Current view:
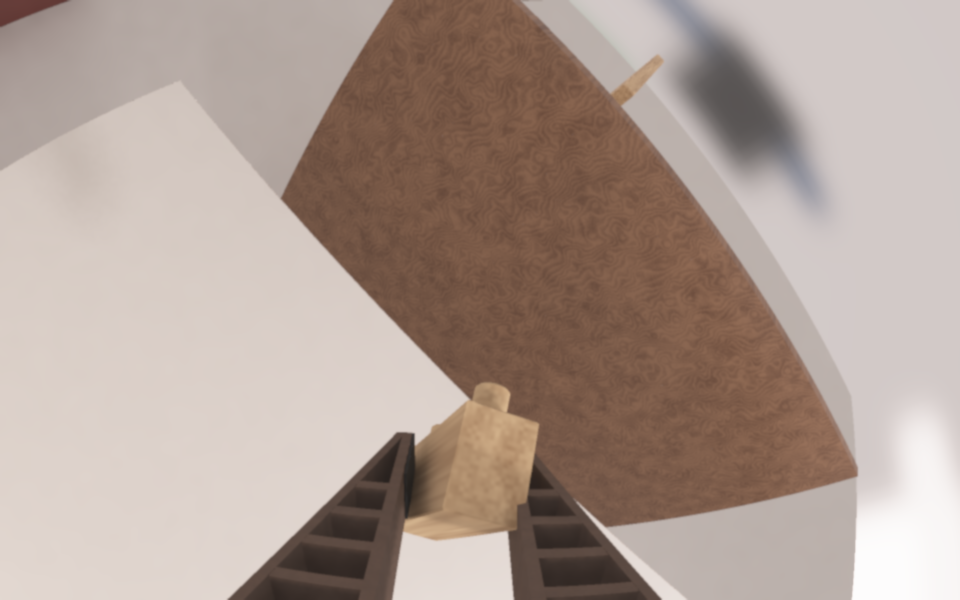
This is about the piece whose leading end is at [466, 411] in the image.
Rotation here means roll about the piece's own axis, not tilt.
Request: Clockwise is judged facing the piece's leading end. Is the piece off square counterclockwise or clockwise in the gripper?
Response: counterclockwise
